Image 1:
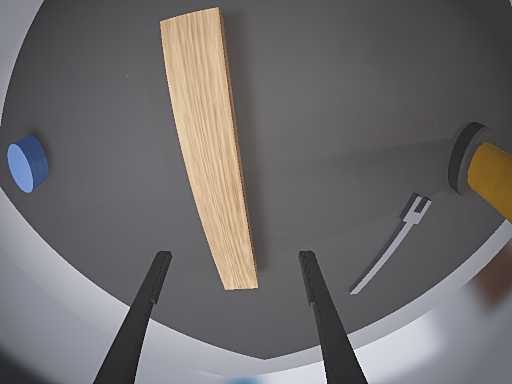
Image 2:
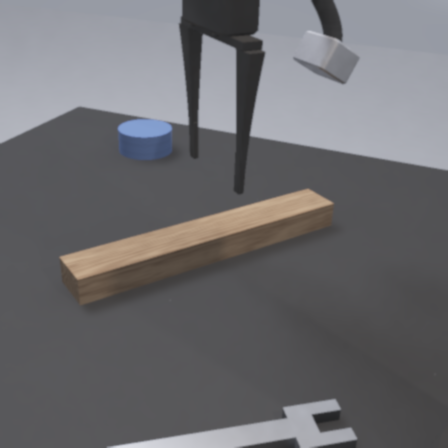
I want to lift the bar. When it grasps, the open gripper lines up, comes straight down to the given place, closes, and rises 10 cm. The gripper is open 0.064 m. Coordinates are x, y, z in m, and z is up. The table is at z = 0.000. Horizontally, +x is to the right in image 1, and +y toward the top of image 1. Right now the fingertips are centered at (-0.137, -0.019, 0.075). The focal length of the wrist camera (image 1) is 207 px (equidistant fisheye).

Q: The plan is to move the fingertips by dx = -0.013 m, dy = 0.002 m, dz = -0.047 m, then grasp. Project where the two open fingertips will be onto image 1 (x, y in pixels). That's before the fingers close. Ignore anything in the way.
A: (173, 201) and (265, 200)

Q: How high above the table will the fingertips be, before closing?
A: 0.028 m

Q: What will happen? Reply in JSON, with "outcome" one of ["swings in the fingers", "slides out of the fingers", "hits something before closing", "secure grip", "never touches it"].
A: {"outcome": "never touches it"}

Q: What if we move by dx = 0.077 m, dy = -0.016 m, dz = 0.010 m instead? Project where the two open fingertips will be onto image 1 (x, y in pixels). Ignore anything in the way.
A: (320, 285) and (411, 268)

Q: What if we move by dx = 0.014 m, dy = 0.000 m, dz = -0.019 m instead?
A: (203, 230) and (315, 227)

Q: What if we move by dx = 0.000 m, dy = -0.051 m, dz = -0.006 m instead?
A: (194, 296) and (286, 296)

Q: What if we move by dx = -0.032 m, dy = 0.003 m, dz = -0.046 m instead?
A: (148, 200) and (236, 199)
